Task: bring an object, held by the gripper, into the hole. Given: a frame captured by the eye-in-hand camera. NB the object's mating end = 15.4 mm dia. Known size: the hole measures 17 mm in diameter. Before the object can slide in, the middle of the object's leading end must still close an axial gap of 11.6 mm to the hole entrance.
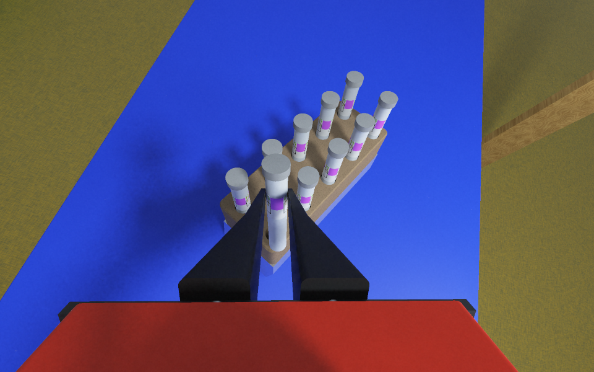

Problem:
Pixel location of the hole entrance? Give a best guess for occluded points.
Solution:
(274, 233)
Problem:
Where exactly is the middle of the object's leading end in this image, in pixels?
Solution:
(277, 244)
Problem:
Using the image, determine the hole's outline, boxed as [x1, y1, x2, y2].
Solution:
[265, 225, 282, 241]
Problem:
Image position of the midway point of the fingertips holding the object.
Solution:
(276, 192)
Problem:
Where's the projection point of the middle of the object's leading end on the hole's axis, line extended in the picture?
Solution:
(274, 229)
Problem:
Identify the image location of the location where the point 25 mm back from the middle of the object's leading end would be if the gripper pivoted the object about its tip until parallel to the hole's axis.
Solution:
(278, 235)
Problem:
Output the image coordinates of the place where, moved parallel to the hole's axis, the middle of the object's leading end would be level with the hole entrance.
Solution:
(277, 248)
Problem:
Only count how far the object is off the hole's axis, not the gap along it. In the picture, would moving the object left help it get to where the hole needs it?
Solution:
Yes
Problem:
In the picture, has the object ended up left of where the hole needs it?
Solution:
No
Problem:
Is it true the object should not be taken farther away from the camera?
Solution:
No
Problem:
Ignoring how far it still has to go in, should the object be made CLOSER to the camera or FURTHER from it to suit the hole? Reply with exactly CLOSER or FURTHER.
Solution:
FURTHER
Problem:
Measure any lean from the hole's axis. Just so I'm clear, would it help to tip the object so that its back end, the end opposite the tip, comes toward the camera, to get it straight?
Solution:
Yes
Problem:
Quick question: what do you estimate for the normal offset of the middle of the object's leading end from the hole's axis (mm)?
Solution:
15
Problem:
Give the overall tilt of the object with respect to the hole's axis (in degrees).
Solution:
12
